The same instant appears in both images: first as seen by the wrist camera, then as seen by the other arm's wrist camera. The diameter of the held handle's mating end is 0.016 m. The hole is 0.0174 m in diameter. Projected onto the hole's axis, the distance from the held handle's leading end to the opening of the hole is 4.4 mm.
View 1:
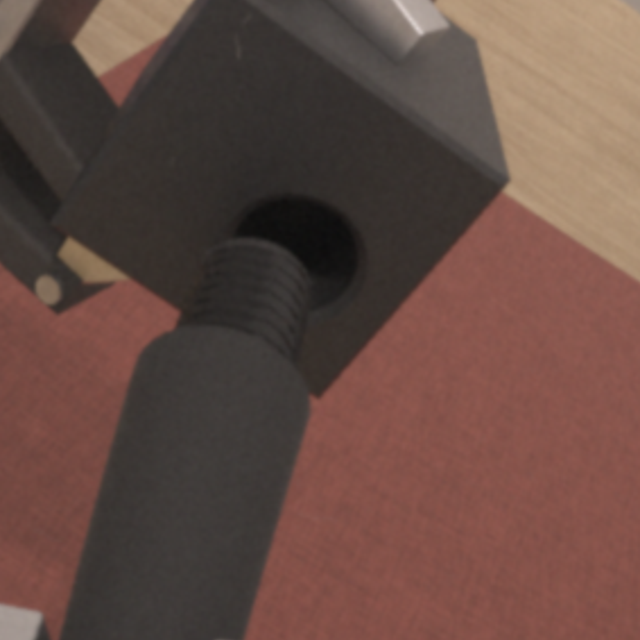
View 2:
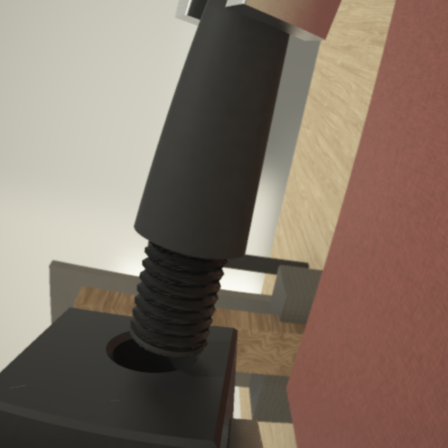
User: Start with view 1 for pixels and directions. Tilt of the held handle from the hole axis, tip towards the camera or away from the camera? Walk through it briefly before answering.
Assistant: Tip at (254, 284)
50 mm back along its center line: (165, 588)
If it were straight, that would be at (207, 539)
The difference has a component of 61.1 px away from the camera
At about 7.32 px/mm, that's 61.1 / 7.32 = 8.3 mm
Its back end leans asin(8.3 / 50) = 10° that way, so its tip points towards the camera
Final answer: Towards
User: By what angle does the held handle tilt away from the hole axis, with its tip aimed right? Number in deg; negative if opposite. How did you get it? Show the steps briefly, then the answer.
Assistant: Tip at (254, 284)
50 mm back along its center line: (165, 588)
If it were straight, that would be at (207, 539)
The difference has a component of 36.6 px left
At about 10.36 px/mm, that's 36.6 / 10.36 = 3.5 mm
Its back end leans asin(3.5 / 50) = 4° that way, so its tip points right
Final answer: 4
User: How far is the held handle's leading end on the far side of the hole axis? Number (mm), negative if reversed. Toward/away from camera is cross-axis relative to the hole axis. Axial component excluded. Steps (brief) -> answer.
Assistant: View 1: tip at (254, 284), hole at (293, 261)
View 2: tip at (167, 338), hole at (153, 348)
Let g be the gap along the axis, d the offset away from view 1's camera, and s the offset to the right in view 1
s ≈ -4.5 mm
In view 1 it looks 3.7 mm out along the axis: 0.47 g + 0.88 d + 0.03 s = 3.7
In view 2 it looks 2.1 mm out along the axis: 0.88 g + 0.1 d + 0.46 s = 2.1
Solving: g = 4.5 mm, d = 1.9 mm
Final answer: 1.9
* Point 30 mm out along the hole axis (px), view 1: (275, 387)
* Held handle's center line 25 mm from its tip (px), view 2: (194, 220)
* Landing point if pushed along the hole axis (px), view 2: (167, 358)
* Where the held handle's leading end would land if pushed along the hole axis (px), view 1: (258, 268)
